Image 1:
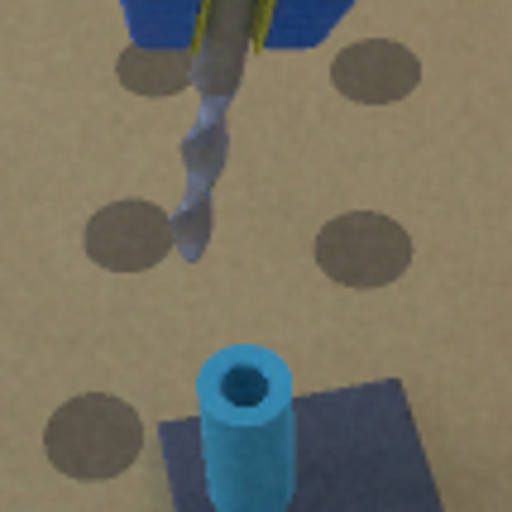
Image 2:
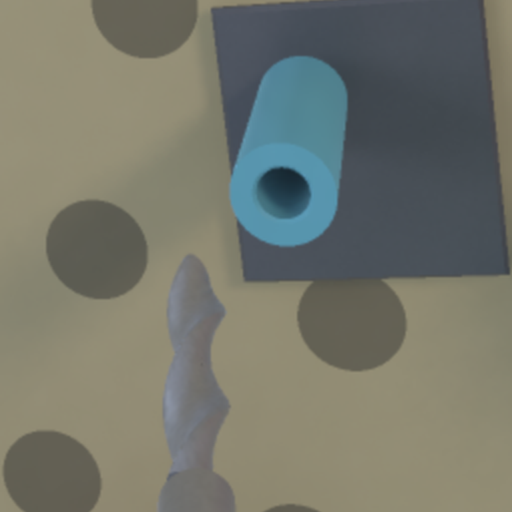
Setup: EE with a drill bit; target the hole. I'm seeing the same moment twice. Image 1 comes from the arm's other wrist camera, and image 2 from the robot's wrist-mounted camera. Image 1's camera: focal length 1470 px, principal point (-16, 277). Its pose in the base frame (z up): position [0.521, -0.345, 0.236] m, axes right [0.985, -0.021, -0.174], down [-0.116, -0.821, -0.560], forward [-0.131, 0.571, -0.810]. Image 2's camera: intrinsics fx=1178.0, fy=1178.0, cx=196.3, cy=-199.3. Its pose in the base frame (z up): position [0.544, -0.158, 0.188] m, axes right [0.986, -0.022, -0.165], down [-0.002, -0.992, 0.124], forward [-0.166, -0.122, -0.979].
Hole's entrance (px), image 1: (244, 384)
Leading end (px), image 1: (186, 246)
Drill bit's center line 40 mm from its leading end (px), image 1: (221, 43)
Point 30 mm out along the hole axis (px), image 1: (237, 275)
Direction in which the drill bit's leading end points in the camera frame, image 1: [0.01, 0.57, 0.82]
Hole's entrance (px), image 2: (283, 194)
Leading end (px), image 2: (196, 279)
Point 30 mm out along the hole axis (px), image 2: (257, 318)
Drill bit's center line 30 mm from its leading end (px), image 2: (196, 467)
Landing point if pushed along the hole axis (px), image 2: (234, 158)
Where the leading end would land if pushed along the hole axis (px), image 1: (198, 362)

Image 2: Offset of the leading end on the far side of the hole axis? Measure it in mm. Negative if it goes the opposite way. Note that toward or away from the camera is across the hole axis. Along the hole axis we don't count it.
-3.0

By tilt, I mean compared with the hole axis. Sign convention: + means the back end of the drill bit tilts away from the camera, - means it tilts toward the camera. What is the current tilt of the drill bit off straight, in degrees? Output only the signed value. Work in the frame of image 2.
-2.5

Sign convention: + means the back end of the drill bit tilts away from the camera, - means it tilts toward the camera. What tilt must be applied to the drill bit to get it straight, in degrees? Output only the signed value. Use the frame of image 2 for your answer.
+2.5

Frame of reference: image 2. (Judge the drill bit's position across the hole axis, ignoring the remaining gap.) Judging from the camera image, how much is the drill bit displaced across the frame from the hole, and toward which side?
7.4 mm toward the left

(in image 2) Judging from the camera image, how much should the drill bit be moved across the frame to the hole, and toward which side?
7.4 mm toward the right
